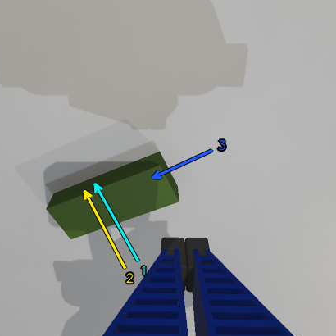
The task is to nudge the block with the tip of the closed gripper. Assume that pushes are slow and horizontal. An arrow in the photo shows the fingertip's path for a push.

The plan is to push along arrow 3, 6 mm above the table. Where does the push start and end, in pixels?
From [211, 150] to [153, 177]

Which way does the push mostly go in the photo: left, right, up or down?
left

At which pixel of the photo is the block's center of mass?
[113, 197]

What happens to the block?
It slides along with almost no turn.
